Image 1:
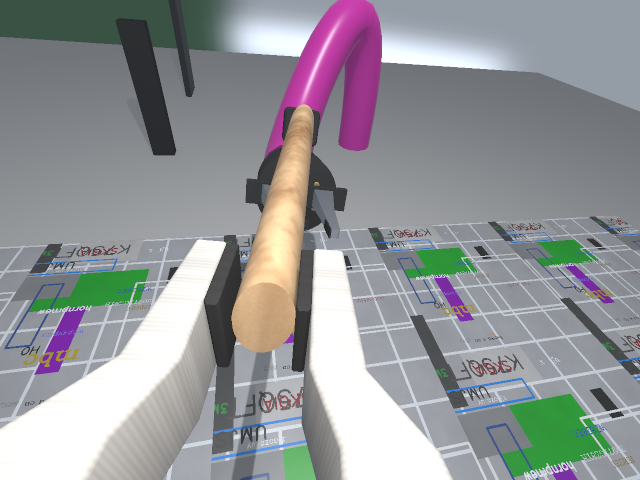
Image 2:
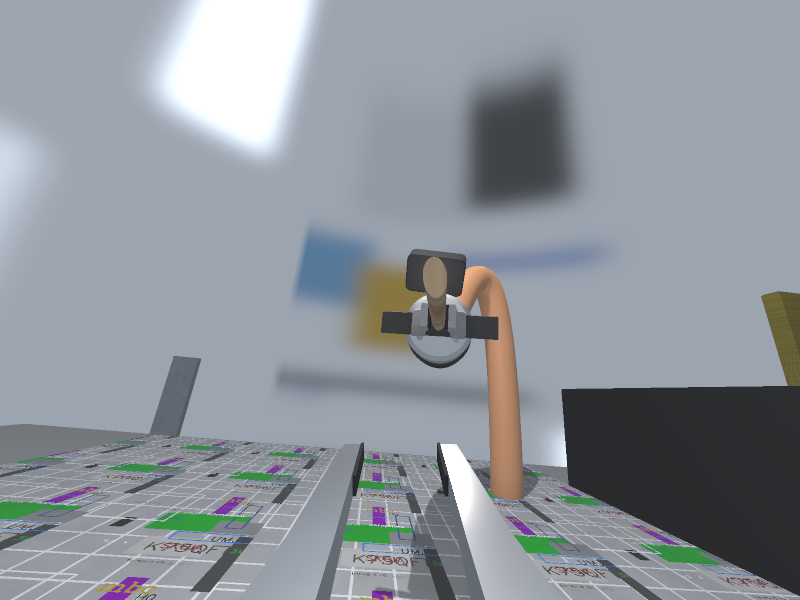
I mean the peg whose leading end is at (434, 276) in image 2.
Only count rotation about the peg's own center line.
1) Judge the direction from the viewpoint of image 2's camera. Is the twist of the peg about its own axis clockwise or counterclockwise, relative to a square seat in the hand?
counterclockwise
